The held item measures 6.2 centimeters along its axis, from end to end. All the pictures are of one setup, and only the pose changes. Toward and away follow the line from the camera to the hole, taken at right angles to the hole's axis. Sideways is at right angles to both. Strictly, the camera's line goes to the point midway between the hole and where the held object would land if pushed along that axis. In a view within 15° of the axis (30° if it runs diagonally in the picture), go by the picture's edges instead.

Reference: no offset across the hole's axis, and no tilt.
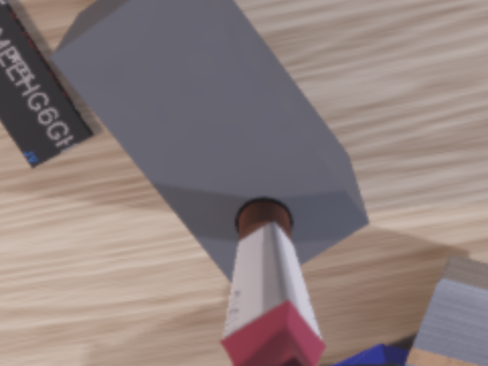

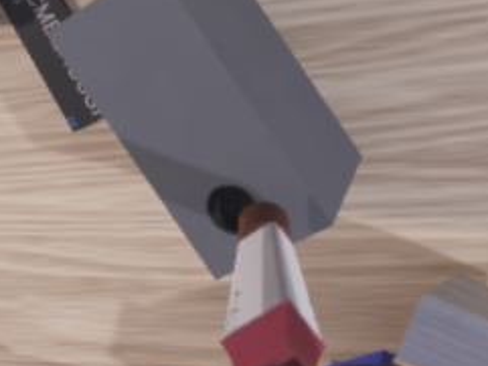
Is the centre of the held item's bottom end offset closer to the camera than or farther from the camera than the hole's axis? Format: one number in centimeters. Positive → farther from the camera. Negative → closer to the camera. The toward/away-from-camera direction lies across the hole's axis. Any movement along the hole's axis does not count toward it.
-0.4
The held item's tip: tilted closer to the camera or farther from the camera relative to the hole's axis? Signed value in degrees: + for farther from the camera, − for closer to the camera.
10
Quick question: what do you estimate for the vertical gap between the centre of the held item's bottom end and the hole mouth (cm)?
0.4 cm

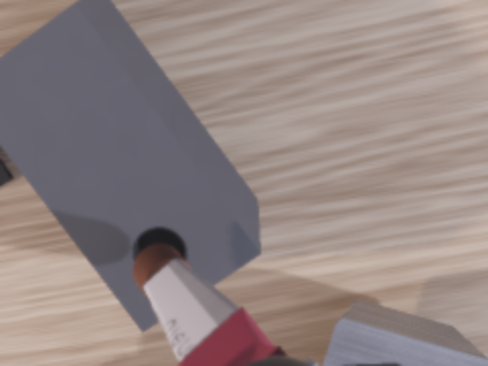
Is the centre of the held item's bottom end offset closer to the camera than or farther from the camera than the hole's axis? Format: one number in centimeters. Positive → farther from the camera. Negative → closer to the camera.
0.0
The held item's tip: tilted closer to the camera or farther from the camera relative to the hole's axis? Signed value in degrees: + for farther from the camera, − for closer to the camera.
7
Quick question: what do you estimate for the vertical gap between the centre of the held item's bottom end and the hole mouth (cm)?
0.7 cm

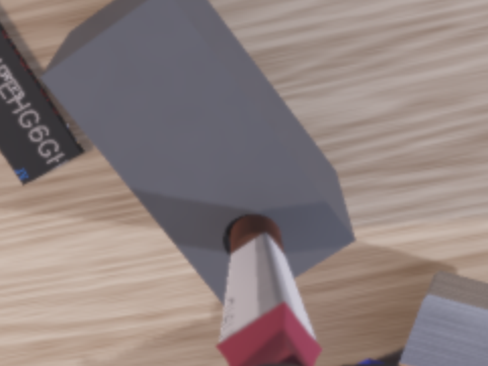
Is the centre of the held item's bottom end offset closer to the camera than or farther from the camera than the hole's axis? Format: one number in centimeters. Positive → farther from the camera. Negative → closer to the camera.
-0.1
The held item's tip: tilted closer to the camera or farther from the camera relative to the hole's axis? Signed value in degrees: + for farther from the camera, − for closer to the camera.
3
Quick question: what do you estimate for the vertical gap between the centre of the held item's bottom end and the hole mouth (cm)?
0.1 cm

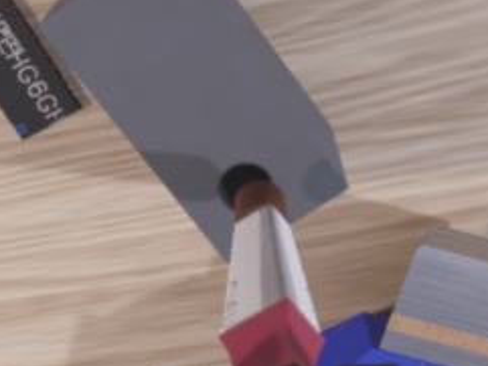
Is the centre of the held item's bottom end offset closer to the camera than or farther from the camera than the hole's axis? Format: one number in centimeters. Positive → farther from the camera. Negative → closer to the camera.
0.0
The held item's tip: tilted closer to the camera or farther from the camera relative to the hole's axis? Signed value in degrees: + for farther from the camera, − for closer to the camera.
-5
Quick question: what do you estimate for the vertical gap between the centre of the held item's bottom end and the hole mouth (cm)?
0.6 cm

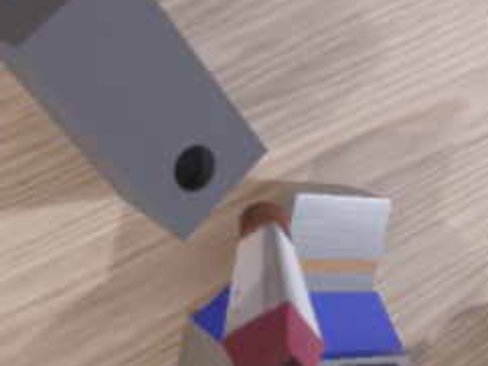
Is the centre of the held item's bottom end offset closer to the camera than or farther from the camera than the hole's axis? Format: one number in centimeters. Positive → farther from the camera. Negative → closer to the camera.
-0.3
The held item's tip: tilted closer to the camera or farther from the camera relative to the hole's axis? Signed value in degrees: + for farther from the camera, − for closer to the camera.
25
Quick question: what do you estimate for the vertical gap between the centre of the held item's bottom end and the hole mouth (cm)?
3.2 cm

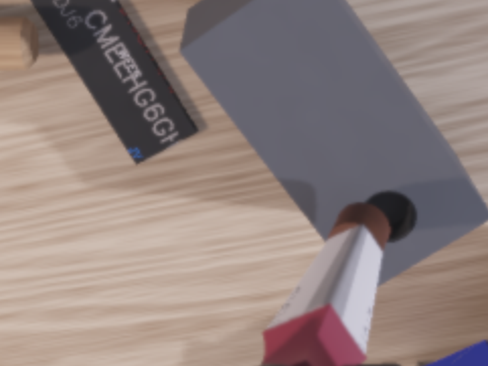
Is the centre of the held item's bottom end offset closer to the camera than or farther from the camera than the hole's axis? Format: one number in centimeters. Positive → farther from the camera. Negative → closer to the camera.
-0.3
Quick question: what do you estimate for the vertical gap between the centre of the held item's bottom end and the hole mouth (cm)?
0.5 cm
